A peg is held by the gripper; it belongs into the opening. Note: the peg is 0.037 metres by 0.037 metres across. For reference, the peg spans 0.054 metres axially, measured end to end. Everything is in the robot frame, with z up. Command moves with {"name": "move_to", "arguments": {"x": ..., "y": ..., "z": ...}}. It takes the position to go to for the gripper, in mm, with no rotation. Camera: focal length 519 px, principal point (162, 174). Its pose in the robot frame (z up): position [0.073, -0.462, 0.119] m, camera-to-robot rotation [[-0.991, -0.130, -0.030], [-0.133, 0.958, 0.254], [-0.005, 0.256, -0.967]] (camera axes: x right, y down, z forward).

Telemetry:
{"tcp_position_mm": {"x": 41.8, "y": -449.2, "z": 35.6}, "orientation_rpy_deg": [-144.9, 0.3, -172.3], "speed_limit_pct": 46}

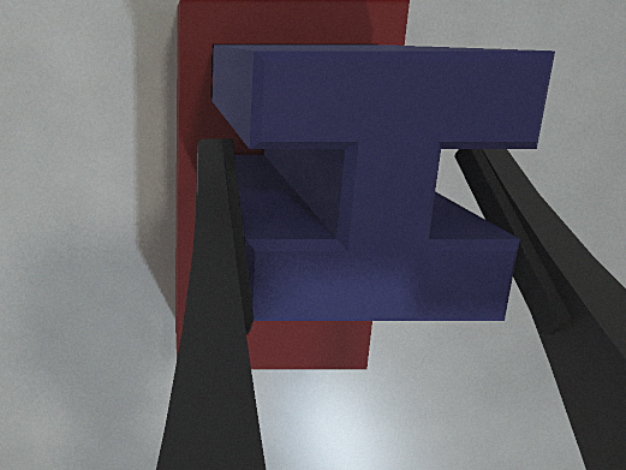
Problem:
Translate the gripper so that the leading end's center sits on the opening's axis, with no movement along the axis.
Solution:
{"name": "move_to", "arguments": {"x": 41.8, "y": -449.3, "z": 35.6}}
